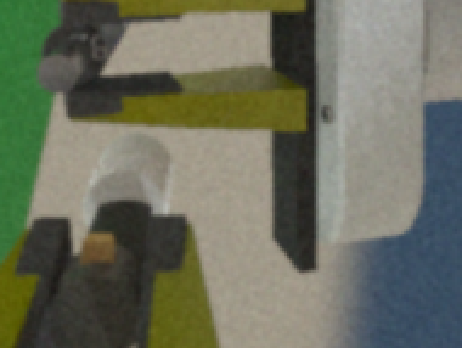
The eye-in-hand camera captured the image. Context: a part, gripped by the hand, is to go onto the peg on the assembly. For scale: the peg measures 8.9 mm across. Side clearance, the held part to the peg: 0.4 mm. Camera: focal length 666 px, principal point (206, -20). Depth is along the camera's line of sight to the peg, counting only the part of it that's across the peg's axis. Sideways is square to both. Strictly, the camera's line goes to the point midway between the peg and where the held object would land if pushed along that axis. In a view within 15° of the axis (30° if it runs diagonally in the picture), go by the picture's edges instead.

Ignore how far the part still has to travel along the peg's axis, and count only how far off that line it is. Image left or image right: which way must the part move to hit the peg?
Image left
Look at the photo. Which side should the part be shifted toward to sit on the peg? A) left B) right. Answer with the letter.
A
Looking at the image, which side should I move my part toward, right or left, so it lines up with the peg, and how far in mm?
Left, 25 mm
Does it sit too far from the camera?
Yes.
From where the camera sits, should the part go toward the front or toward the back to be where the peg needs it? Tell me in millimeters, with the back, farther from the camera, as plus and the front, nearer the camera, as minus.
-12 mm
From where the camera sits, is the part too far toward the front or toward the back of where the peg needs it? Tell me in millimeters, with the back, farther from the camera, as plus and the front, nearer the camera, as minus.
+12 mm
